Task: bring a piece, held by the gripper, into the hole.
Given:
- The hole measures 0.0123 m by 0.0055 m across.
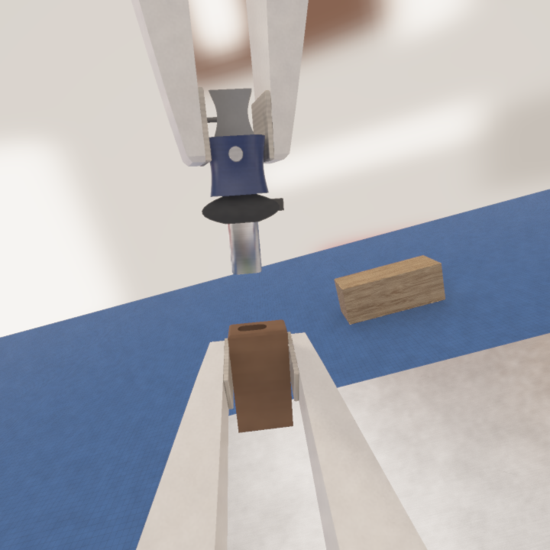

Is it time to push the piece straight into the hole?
Yes. It's lined up and straight, so push it straight in.

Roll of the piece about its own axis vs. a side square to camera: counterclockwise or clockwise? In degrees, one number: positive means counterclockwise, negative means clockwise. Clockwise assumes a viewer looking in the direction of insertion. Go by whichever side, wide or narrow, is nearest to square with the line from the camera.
-1

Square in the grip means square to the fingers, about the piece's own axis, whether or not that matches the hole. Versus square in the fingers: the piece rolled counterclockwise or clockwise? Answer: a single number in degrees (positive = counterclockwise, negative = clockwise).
-15
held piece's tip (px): (247, 272)
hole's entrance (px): (252, 327)
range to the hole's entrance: 13.5 cm
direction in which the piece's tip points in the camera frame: [0.07, 0.96, 0.26]
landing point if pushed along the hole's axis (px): (252, 327)
